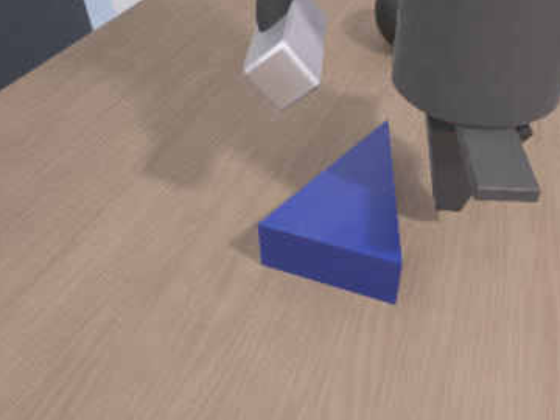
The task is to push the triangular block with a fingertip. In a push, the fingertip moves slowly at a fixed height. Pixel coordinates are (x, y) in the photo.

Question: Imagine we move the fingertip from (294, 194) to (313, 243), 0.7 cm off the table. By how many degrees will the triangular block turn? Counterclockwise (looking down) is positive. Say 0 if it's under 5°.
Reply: 30
